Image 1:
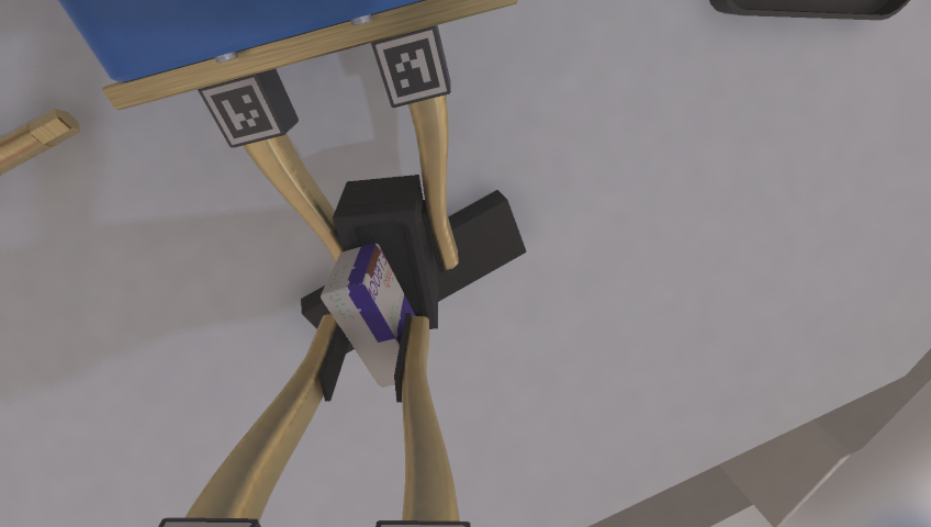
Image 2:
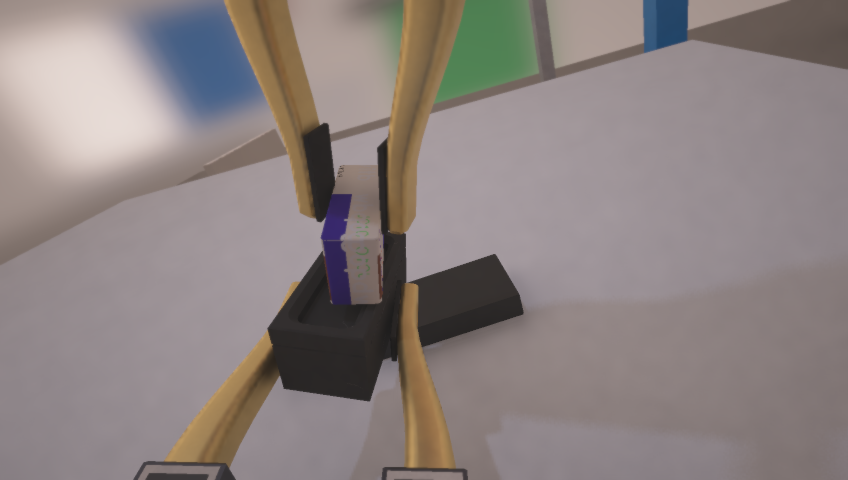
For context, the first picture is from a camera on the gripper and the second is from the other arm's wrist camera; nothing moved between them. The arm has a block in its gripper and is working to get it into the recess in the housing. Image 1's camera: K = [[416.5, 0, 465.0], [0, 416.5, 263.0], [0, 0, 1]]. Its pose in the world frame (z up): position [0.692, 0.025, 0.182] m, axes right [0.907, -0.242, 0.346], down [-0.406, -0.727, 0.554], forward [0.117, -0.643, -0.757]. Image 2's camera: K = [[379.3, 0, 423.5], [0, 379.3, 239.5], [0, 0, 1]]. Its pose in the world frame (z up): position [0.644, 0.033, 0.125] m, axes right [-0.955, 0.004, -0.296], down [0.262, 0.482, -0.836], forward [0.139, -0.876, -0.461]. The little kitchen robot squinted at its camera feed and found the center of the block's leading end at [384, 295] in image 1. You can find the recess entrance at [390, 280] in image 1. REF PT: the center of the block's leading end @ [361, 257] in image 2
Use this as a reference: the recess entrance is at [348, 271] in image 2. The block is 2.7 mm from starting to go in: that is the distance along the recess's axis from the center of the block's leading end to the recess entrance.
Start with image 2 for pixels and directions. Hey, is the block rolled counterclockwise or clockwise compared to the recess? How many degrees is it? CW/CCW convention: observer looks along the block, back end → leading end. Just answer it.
13 degrees counterclockwise

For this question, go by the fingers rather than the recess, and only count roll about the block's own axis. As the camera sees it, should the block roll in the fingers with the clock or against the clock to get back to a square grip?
with the clock

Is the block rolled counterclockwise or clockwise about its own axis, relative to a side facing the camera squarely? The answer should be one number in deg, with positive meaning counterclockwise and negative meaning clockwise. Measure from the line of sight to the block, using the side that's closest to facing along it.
-7

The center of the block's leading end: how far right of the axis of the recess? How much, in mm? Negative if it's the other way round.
4.1

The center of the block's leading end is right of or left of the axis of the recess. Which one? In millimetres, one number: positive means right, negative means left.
4.1

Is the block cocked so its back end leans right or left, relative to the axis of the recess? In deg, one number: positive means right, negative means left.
0

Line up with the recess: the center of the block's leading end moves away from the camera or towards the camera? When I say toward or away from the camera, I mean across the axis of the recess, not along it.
Towards

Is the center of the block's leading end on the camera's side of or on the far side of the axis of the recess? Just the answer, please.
Far side

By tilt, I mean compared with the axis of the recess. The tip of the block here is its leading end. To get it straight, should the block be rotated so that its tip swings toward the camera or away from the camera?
Toward the camera

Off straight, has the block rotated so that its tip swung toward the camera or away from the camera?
Away from the camera
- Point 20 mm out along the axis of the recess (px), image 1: [383, 324]
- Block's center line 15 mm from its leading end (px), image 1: [376, 326]
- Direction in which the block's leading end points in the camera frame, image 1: [0.00, -0.56, 0.83]
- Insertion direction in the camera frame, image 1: [-0.04, -0.62, 0.78]
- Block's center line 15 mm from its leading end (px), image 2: [357, 215]
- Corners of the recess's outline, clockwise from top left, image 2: [346, 234], [389, 238], [351, 323], [293, 316]
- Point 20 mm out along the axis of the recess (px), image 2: [342, 212]
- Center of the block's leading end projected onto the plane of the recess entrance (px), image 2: [361, 264]
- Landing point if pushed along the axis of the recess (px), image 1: [385, 290]
